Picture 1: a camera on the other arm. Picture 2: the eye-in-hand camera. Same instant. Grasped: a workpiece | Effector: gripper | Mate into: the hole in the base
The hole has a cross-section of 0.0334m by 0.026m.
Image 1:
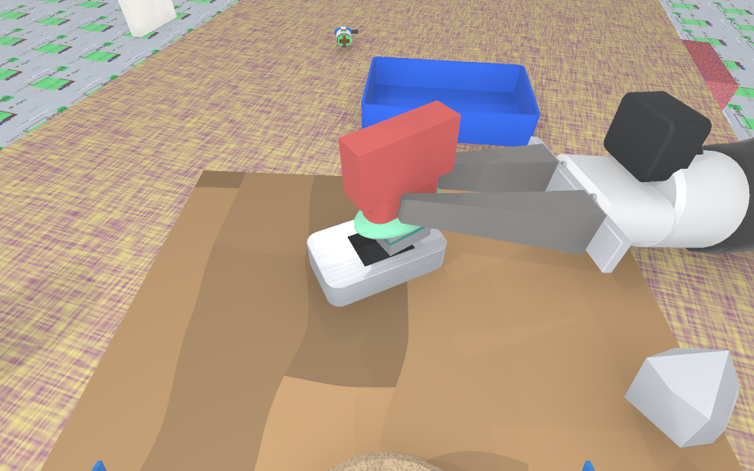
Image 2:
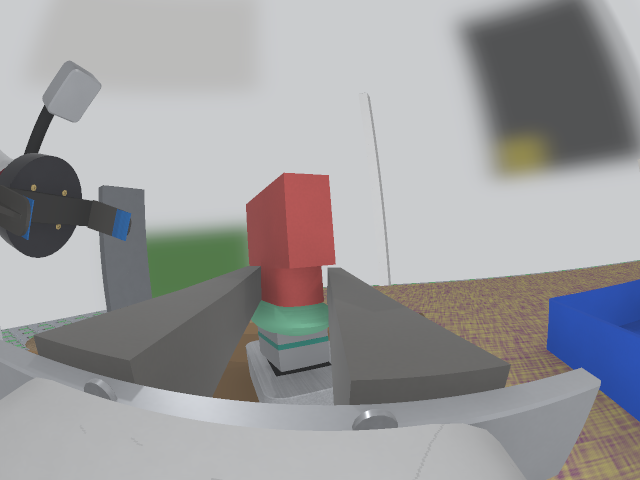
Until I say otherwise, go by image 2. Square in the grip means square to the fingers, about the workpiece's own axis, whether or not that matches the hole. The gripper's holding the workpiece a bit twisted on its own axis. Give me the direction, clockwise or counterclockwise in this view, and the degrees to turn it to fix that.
Clockwise, 26°
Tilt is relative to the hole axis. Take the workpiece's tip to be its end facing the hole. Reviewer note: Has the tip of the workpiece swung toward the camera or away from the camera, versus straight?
The tip has swung 3° toward the camera.
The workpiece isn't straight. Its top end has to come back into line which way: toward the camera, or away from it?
toward
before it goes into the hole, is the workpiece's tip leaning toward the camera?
yes
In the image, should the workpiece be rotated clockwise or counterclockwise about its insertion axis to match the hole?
clockwise
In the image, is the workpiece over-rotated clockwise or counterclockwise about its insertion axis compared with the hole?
counterclockwise
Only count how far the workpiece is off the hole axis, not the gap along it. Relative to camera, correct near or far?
Far
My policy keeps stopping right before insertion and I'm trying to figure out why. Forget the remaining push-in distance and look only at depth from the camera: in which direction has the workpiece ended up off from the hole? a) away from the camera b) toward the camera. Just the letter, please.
b
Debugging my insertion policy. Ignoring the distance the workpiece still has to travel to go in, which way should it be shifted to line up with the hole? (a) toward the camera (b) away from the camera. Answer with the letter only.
b
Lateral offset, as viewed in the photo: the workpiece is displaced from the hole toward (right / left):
Left
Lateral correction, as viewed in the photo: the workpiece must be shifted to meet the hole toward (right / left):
Right
